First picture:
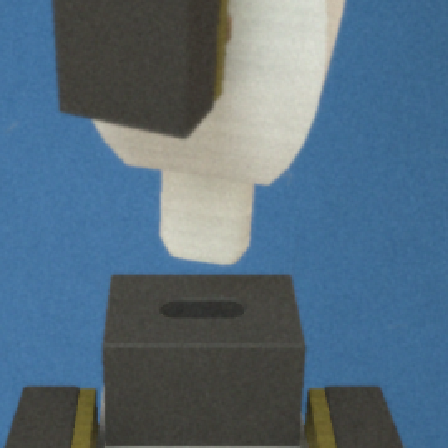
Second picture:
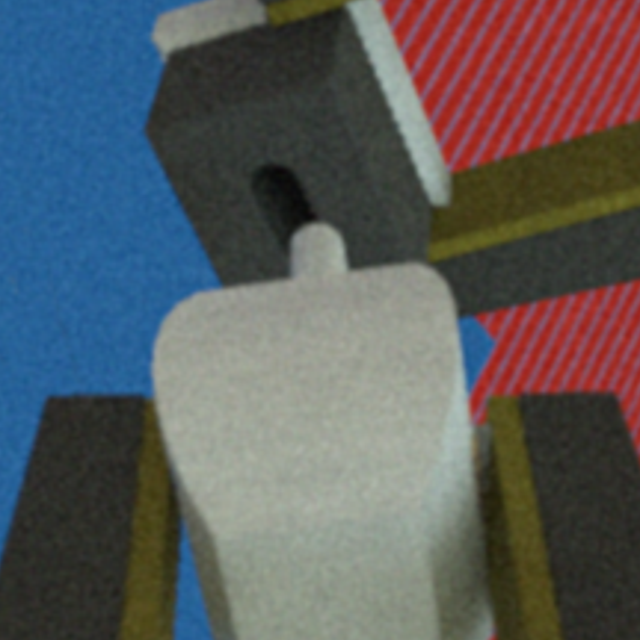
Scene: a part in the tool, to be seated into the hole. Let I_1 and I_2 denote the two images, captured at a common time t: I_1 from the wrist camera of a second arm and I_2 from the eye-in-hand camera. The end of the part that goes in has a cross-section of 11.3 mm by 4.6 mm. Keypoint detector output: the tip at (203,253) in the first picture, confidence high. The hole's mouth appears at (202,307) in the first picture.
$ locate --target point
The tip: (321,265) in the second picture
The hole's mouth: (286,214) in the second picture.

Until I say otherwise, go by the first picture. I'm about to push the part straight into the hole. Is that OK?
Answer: No. Swing the part's rear end 2.2° left and 7.1° away from the camera, pivoting on its tip. Roll it 12.8° counterclockwise, as seen from its rear end. Shift the part 4.7 mm away from the camera. Then guide it straight in.

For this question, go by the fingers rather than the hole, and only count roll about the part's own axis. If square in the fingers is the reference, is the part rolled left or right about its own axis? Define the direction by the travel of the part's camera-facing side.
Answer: Right

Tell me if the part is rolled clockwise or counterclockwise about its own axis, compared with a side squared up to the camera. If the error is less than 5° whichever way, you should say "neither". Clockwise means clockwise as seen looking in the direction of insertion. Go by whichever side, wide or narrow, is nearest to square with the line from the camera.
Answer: Clockwise
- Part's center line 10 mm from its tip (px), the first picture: (207,184)
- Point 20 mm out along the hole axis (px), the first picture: (204,170)
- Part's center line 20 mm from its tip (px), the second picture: (326,389)
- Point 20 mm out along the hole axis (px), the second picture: (263,339)
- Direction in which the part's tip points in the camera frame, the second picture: [0.00, -0.51, 0.86]
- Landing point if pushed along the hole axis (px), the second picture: (331,203)
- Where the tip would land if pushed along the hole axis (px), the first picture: (202,324)

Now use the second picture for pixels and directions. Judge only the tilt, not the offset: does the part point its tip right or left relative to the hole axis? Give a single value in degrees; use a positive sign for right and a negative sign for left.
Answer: -5.3

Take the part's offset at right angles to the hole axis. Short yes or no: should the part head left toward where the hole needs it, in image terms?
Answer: Yes

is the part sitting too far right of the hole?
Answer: yes
